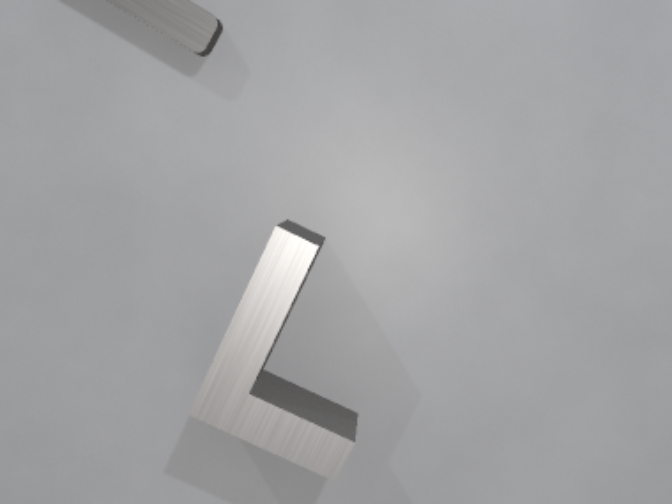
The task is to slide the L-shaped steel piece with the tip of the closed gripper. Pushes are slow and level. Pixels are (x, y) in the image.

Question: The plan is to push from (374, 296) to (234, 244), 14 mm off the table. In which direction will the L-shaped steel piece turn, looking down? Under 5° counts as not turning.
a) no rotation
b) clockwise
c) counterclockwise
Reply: c
